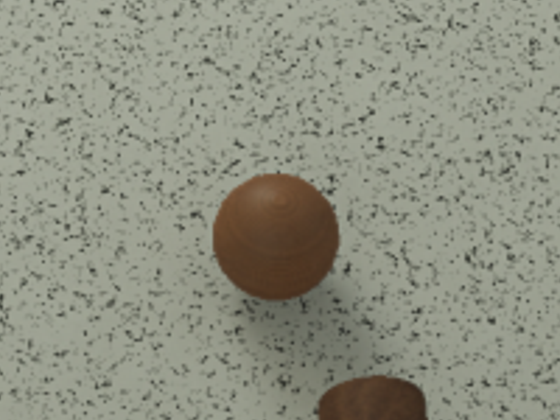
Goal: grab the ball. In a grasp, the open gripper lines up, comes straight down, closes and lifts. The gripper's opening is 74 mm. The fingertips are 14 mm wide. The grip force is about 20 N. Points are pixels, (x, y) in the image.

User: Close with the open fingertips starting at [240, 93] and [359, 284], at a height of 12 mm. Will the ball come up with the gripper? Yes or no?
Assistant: No
